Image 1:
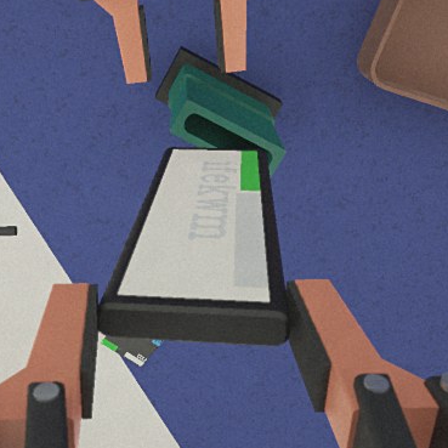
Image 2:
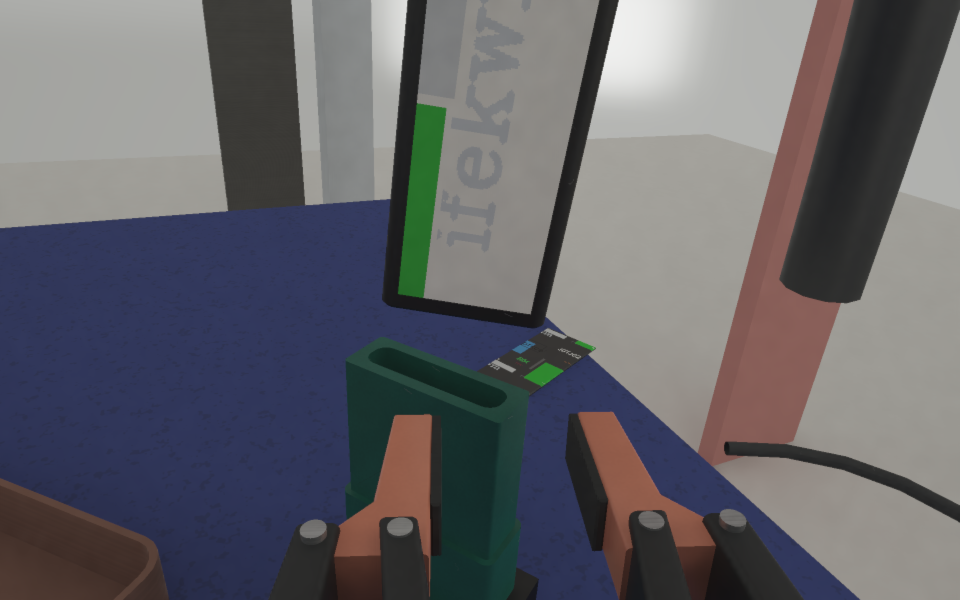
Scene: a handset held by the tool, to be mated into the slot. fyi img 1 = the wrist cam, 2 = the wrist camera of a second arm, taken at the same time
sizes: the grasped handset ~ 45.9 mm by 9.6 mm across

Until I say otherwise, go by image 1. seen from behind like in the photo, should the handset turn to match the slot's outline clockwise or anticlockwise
clockwise
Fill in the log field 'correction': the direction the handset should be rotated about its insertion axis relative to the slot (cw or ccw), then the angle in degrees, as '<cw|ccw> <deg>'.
cw 29
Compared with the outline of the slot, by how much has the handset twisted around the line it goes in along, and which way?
Anticlockwise, 29°.
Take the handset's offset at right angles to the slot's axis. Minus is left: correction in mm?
7.4 mm
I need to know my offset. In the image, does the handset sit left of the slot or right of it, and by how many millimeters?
Left of it, 7.4 mm
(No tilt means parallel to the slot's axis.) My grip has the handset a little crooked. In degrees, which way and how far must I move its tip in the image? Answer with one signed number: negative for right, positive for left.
5°
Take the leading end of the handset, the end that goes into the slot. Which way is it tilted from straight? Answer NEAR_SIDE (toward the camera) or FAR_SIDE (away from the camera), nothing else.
FAR_SIDE
